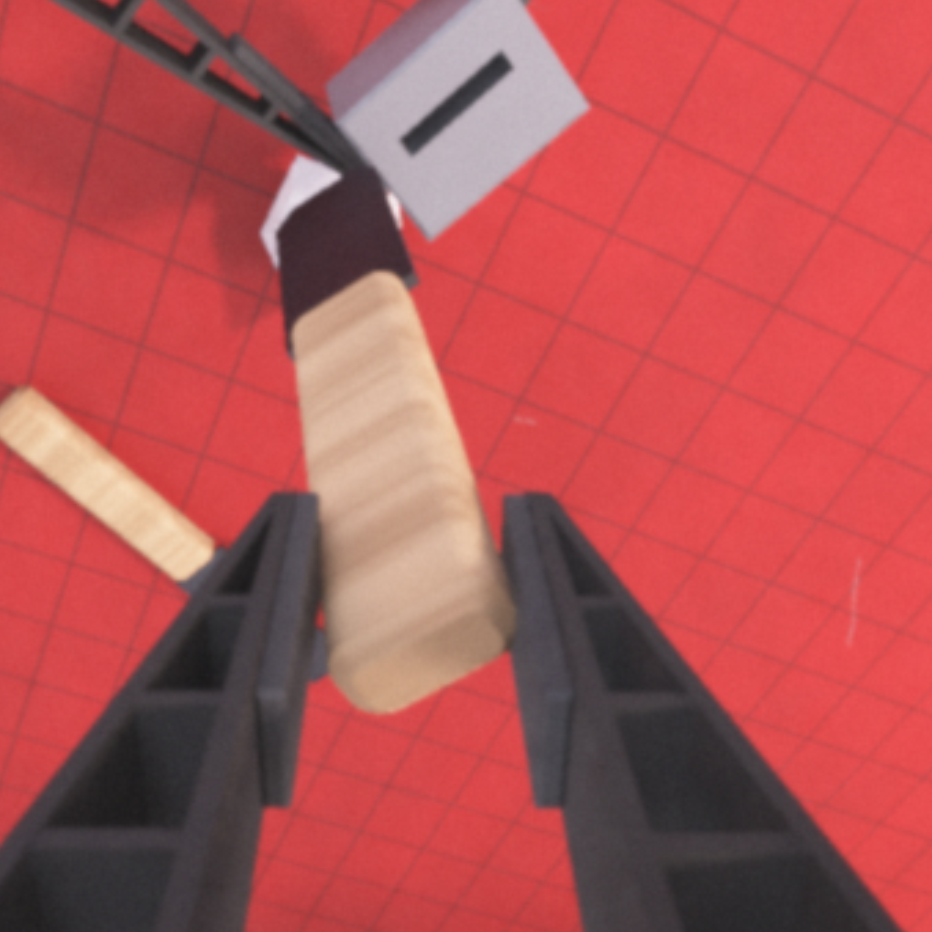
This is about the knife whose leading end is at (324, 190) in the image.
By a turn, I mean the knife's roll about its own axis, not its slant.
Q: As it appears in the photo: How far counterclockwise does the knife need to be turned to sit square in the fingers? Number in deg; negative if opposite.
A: -31
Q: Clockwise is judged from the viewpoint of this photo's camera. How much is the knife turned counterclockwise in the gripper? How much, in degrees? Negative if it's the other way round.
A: 31
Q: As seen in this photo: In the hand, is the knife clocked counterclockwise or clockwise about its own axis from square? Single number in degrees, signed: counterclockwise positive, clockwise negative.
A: 31
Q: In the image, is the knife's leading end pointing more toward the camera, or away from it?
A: away
